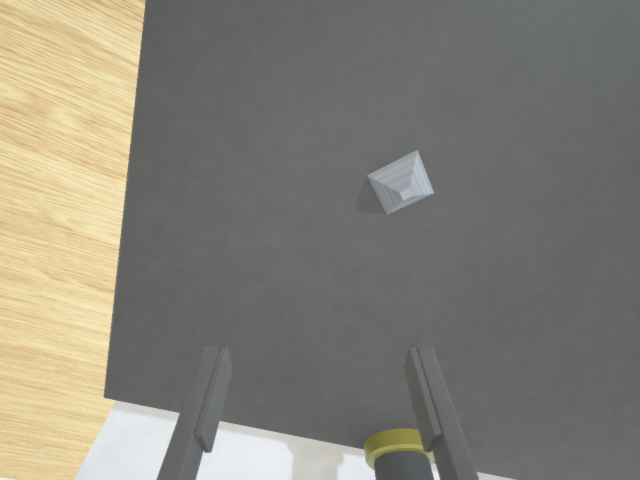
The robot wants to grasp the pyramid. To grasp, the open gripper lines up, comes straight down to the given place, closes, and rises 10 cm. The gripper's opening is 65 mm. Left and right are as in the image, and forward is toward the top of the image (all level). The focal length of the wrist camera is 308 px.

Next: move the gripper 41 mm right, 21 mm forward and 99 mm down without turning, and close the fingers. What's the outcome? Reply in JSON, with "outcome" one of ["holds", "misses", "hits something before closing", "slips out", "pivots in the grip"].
{"outcome": "slips out"}

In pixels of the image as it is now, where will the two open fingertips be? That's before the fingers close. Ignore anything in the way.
(332, 187) and (441, 187)

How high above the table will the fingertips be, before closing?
8 mm

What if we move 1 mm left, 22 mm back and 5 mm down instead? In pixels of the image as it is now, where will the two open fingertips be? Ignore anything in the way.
(239, 378) and (392, 378)

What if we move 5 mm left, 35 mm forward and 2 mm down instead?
(197, 282) and (408, 282)
